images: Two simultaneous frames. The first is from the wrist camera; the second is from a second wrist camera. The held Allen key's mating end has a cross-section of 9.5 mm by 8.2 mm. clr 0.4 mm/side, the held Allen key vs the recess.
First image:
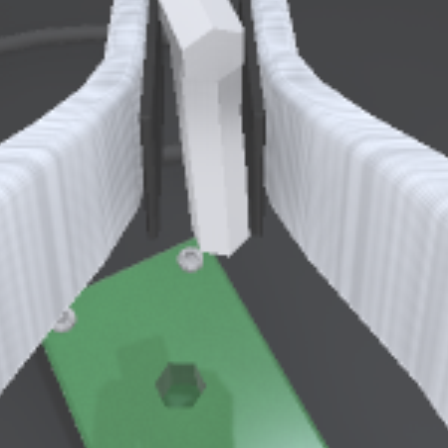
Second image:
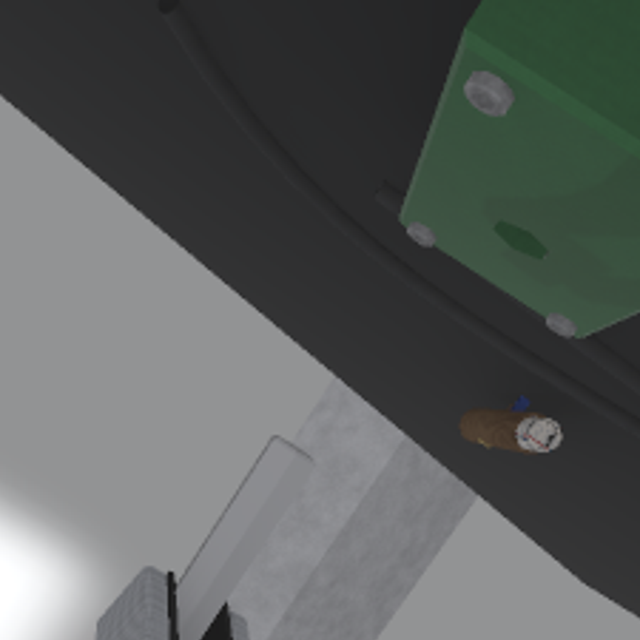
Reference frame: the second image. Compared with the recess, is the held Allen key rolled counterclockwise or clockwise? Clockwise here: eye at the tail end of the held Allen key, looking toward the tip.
Clockwise

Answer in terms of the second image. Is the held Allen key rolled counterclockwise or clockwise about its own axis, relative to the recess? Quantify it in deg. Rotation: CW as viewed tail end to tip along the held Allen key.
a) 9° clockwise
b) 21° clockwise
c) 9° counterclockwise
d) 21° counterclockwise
a

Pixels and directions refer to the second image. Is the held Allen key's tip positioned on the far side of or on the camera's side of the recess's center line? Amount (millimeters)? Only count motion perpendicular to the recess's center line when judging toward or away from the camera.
3.0 mm to the far side

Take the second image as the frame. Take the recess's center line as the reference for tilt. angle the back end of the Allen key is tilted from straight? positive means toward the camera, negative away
-4°

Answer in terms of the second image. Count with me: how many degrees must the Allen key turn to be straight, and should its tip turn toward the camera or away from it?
4 degrees, away from the camera.

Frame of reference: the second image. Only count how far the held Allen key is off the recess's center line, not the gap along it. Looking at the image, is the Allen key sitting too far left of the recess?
Yes

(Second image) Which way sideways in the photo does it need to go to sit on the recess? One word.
right

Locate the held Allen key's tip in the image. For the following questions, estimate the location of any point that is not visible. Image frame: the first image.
(220, 234)

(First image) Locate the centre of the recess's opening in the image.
(180, 385)

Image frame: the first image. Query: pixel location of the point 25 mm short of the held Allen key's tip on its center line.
(212, 138)

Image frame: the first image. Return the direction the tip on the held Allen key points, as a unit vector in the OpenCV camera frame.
[0.06, 0.68, 0.73]

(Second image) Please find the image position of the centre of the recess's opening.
(520, 240)

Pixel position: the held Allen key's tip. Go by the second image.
(295, 447)

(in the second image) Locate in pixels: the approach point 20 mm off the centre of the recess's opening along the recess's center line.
(443, 354)

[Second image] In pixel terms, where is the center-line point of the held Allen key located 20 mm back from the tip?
(230, 546)

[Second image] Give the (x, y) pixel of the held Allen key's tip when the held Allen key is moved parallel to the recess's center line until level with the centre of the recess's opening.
(454, 205)

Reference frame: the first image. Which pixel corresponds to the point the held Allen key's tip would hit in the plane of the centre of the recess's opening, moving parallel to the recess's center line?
(224, 346)
